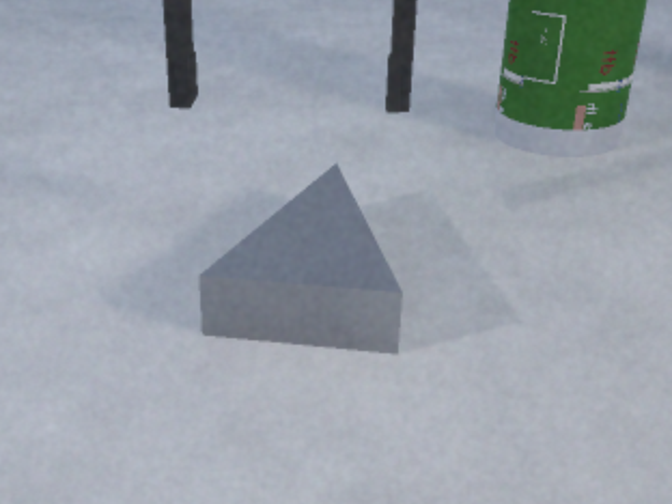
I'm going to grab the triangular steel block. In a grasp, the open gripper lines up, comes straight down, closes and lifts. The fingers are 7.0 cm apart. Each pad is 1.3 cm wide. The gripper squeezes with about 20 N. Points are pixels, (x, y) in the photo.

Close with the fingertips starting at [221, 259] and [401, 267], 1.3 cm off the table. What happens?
It's held firmly, and lifts cleanly.
